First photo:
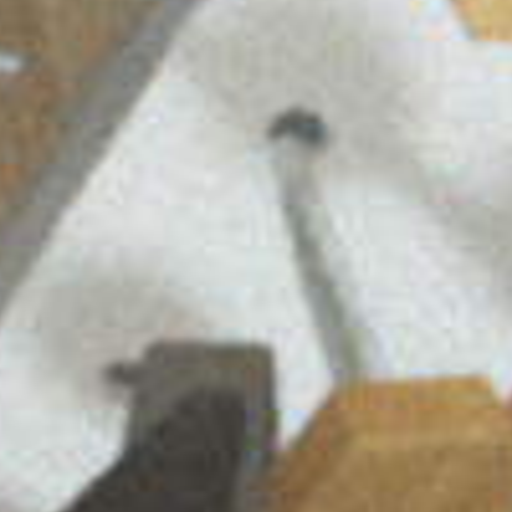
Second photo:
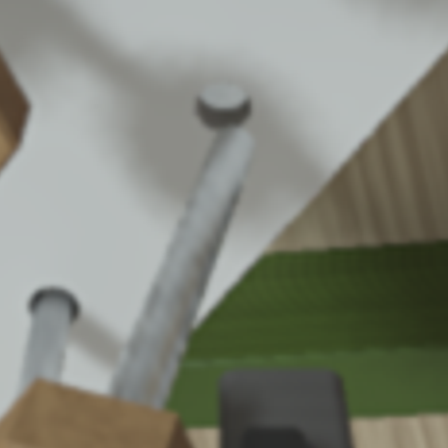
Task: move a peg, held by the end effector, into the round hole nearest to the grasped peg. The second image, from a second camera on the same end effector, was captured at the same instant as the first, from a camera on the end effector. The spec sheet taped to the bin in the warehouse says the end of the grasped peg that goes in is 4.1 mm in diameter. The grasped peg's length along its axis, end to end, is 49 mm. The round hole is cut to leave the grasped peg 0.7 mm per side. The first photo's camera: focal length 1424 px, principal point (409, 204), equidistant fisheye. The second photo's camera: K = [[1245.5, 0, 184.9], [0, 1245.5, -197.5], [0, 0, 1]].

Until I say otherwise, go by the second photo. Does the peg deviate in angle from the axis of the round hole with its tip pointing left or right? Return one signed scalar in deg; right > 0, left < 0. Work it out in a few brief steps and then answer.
Tip at (234, 143)
30 mm back along its center line: (151, 357)
If it were straight, that would be at (233, 394)
The difference has a component of 81.8 px left
At about 13.8 px/mm, that's 81.8 / 13.8 = 5.9 mm
Its back end leans asin(5.9 / 30) = 11° that way, so its tip points right
Answer: 11

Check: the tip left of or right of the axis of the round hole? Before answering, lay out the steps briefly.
Tip at (234, 143), round hole at (223, 107)
Gap along the axis ≈ 5.1 mm
Pushed straight in, it lands at (235, 112)
Its miss has a component of 12.0 px right
Scale that way ≈ 10.13 px/mm
Offset = 12.0 / 10.13 = 1.2 mm
Answer: Right

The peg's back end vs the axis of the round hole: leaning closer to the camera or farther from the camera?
Closer
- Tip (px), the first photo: (281, 155)
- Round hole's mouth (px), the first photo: (297, 137)
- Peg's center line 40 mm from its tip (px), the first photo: (387, 450)
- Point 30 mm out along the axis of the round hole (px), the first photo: (285, 300)
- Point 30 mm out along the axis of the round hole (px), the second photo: (217, 335)
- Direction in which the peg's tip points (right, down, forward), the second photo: [0.24, -0.26, 0.94]
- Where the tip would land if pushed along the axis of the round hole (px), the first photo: (284, 132)
